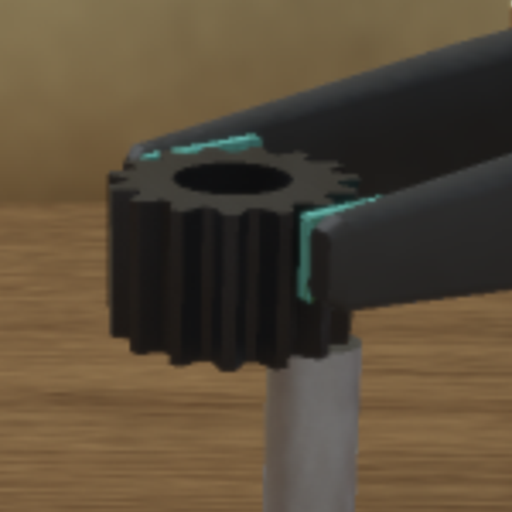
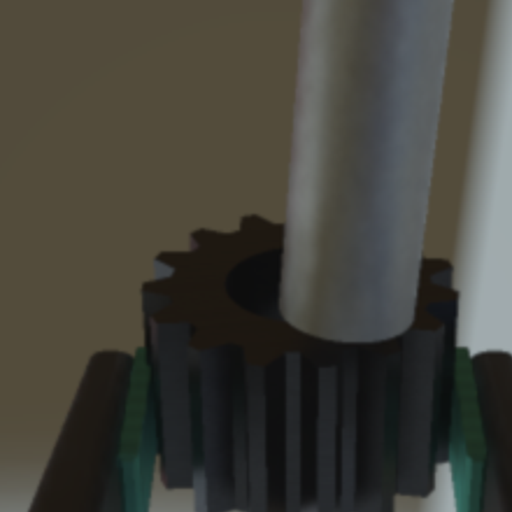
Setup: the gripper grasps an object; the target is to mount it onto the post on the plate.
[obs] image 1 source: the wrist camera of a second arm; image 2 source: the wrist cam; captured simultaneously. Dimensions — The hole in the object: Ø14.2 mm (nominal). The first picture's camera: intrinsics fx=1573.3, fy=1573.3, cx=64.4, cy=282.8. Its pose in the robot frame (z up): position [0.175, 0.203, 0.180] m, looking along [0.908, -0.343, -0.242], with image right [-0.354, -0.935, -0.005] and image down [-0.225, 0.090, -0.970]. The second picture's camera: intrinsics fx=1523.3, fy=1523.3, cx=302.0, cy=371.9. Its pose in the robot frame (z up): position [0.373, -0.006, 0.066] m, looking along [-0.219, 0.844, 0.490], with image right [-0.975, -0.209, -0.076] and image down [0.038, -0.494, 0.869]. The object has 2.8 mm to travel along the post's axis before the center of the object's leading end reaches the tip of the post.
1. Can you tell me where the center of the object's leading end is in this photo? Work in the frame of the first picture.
(229, 325)
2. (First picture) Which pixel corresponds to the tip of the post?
(314, 340)
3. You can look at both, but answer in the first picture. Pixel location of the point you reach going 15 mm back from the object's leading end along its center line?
(231, 207)
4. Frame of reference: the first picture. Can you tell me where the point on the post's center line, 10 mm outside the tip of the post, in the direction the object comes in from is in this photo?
(317, 262)
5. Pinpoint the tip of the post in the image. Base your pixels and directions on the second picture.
(346, 310)
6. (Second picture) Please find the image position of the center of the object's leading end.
(300, 282)
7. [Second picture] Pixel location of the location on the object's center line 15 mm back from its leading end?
(300, 414)
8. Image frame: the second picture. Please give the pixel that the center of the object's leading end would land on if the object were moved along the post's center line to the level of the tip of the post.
(303, 255)
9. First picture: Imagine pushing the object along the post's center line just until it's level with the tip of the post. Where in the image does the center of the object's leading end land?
(228, 347)
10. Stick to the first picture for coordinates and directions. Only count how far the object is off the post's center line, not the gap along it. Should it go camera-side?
No.
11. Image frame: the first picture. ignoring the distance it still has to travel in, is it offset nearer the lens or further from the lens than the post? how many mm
nearer the lens, 4.0 mm
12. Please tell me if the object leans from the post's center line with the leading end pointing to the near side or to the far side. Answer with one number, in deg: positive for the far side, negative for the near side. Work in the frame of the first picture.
6
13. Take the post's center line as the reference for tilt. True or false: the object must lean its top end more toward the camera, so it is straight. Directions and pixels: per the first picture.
False
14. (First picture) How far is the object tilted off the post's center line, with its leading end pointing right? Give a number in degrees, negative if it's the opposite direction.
0
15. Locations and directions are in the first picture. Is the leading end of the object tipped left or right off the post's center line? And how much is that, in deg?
0°
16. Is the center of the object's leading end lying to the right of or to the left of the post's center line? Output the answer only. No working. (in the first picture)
Left
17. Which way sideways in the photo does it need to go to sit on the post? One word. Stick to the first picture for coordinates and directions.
right
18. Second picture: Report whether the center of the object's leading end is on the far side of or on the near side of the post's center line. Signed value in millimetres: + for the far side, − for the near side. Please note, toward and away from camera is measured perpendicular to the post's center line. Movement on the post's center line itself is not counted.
10.3
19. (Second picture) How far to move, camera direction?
10.3 mm toward the camera.
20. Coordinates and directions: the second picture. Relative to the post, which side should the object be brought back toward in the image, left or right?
Right
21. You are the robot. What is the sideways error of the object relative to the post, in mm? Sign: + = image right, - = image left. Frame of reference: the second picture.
-4.3 mm
